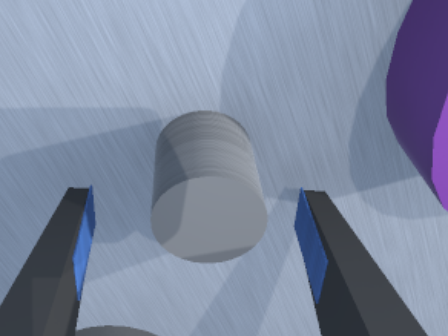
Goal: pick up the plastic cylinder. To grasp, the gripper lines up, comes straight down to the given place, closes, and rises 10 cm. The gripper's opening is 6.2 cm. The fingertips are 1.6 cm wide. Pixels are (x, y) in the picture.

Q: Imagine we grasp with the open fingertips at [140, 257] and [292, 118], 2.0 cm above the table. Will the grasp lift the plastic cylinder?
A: Yes.
